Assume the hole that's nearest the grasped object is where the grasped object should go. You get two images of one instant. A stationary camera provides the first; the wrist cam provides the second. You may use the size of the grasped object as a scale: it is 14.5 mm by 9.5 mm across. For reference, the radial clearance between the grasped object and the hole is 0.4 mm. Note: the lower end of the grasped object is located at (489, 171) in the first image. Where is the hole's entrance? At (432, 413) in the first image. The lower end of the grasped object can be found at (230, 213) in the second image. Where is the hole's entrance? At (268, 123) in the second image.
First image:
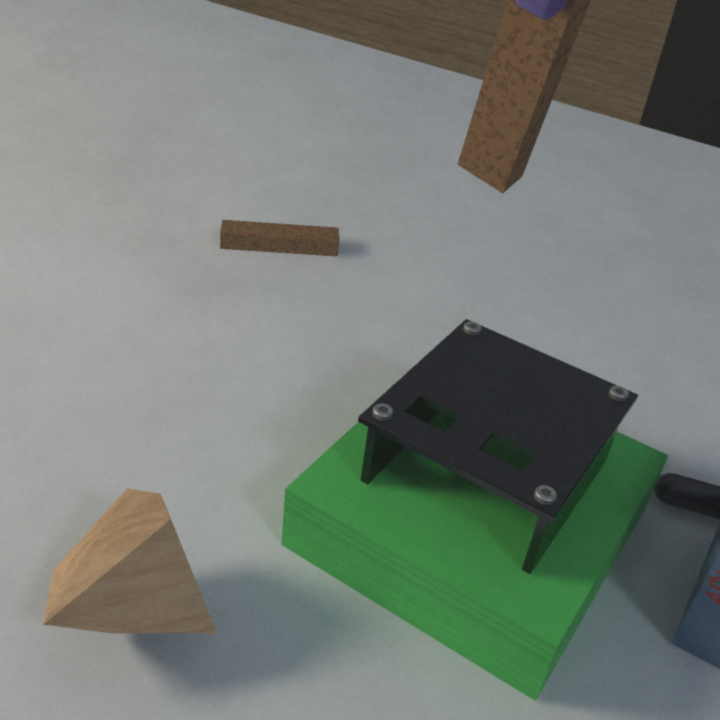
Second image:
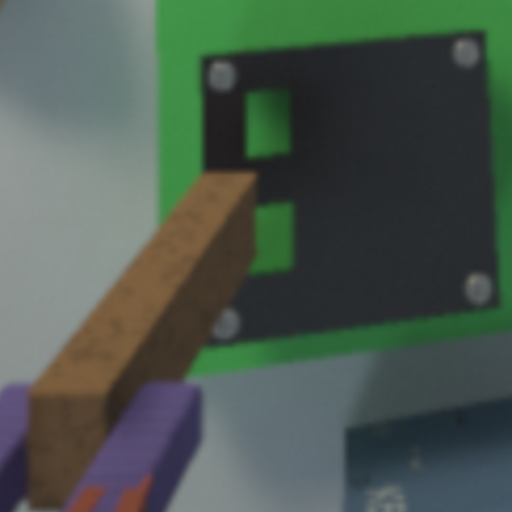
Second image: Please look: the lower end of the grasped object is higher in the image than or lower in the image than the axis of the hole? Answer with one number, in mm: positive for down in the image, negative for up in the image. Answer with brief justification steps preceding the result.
Tip at (230, 213), hole at (268, 123)
Gap along the axis ≈ 84.8 mm
Pushed straight in, it lands at (268, 133)
Its miss has a component of 10.6 px down in the image
Scale that way ≈ 4.27 px/mm
Offset = 10.6 / 4.27 = 2.5 mm
So: +2.5

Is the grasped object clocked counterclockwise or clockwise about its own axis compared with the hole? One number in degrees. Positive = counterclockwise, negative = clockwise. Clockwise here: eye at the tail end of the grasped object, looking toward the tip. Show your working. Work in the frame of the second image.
Across its tip, its midline runs from (203, 213) to (257, 213)
Matched to the hole, that would run from (203, 214) to (257, 211)
So it's rolled about 3° clockwise
So: -3

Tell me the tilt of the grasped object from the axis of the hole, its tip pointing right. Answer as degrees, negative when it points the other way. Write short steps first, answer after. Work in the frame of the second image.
Tip at (230, 213)
50 mm back along its center line: (109, 390)
If it were straight, that would be at (187, 302)
The difference has a component of 75.3 px left
At about 8.11 px/mm, that's 75.3 / 8.11 = 9.3 mm
Its tail end leans asin(9.3 / 50) = 11° that way, so its tip points right
So: +11

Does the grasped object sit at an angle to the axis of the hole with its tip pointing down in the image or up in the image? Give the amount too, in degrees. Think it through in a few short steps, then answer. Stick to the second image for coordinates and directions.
Tip at (230, 213)
50 mm back along its center line: (109, 390)
If it were straight, that would be at (187, 302)
The difference has a component of 89.1 px down in the image
At about 8.46 px/mm, that's 89.1 / 8.46 = 10.5 mm
Its tail end leans asin(10.5 / 50) = 12° that way, so its tip points up in the image
So: Up, 12 degrees

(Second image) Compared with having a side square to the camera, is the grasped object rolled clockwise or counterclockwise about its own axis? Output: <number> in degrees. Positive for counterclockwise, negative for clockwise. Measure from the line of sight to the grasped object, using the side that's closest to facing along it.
+34
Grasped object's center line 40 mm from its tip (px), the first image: (536, 36)
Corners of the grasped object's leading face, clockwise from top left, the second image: (203, 171), (257, 171), (257, 254), (203, 254)
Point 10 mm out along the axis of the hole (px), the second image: (264, 129)
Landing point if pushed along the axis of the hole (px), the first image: (439, 416)
